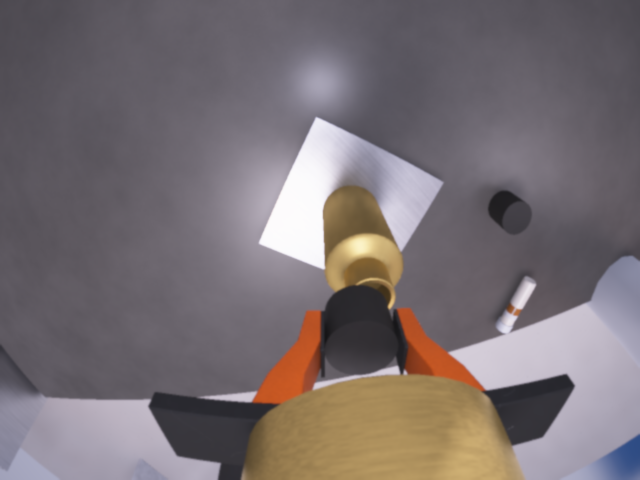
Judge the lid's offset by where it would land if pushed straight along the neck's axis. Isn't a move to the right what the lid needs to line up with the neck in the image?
Yes
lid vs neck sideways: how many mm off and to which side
6.7 mm, left
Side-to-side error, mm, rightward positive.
-6.7 mm
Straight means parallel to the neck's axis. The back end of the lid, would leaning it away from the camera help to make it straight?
Yes
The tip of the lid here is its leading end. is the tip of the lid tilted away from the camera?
yes
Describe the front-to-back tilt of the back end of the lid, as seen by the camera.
Leaning toward the camera
